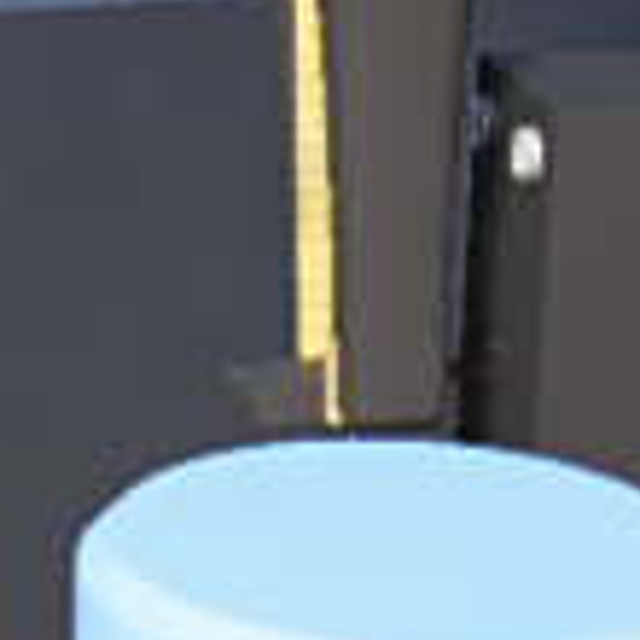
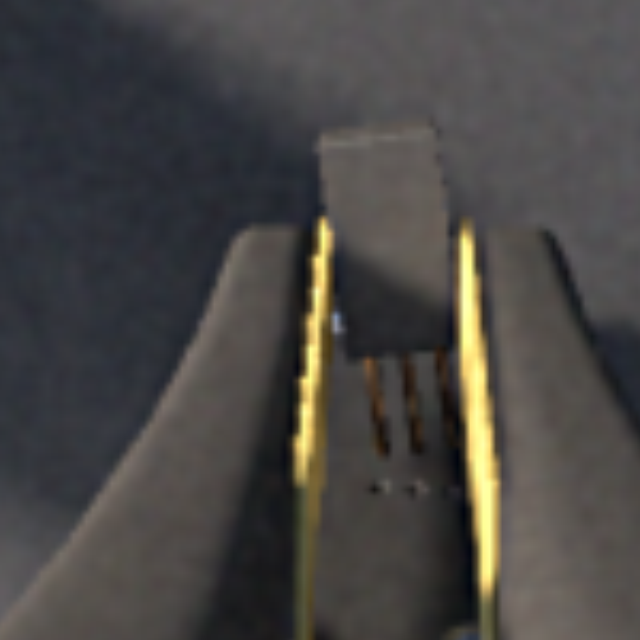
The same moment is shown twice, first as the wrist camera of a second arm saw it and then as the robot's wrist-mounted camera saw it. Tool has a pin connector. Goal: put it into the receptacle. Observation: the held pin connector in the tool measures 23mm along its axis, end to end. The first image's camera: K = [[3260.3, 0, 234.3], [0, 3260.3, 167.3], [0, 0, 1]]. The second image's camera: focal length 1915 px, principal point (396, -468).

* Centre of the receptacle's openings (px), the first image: (494, 341)
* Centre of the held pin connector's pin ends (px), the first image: (476, 366)
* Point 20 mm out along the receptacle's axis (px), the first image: (286, 346)
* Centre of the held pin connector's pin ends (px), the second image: (418, 450)
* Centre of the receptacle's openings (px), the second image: (415, 489)
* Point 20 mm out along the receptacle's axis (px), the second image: (414, 214)
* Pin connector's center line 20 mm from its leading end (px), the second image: (382, 175)
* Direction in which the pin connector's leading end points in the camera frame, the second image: [0.13, 0.99, -0.02]
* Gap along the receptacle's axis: 1.6 mm
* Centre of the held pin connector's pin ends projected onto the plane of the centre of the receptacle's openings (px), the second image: (418, 472)
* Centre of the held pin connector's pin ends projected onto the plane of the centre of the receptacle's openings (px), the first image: (493, 366)

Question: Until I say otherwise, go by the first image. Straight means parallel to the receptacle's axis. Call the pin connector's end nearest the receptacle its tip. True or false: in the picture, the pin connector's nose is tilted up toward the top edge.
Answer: True

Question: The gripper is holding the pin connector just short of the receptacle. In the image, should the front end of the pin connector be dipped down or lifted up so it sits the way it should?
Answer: down

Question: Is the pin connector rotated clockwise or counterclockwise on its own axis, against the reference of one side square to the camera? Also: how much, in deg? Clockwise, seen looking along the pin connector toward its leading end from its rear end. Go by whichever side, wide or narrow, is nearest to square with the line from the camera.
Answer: Can't tell exactly from this view: somewhere between 47° clockwise and 5° clockwise. A closer look or another angle would help.

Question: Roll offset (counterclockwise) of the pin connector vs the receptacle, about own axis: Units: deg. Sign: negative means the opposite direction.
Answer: +5

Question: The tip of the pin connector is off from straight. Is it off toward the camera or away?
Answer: away
